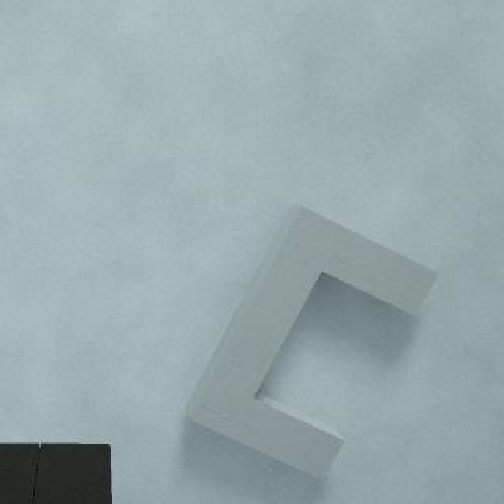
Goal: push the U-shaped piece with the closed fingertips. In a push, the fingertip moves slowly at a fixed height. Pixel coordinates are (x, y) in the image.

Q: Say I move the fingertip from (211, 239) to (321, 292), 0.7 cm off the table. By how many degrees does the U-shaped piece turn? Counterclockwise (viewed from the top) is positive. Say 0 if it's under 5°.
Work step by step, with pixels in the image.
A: In the image, it goes mostly right.
The center of mass is at (292, 336).
The push's line passes above the center of mass.
Pushing right, above the center of mass, turns it clockwise.
Answer: -34
